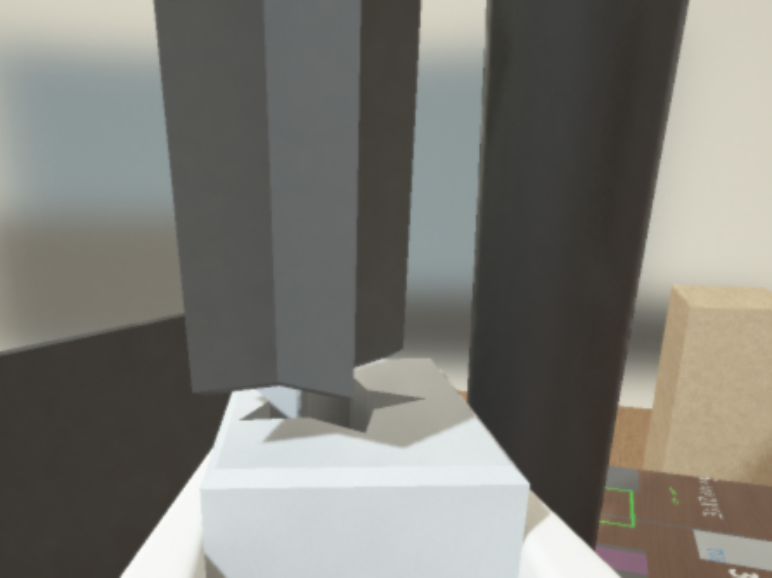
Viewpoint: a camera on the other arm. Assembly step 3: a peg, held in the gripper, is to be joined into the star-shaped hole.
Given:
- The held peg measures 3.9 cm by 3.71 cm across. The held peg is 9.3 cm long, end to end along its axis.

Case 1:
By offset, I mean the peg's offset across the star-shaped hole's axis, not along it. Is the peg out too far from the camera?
No
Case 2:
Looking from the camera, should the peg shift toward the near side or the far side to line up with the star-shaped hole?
Far side
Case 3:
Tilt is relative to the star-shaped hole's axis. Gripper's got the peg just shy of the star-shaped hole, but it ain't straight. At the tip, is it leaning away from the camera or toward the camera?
Away
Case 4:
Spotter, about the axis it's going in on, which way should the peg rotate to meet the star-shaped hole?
Clockwise
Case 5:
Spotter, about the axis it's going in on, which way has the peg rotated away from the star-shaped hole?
Counterclockwise
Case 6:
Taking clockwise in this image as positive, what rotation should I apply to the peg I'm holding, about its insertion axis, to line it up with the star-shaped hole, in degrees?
+10.6°
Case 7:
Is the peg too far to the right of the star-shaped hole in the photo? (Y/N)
N
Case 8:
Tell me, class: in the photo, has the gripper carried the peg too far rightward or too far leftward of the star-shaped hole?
It has carried it too far leftward.
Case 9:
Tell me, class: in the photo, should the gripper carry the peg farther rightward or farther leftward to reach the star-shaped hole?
It should carry it farther rightward.
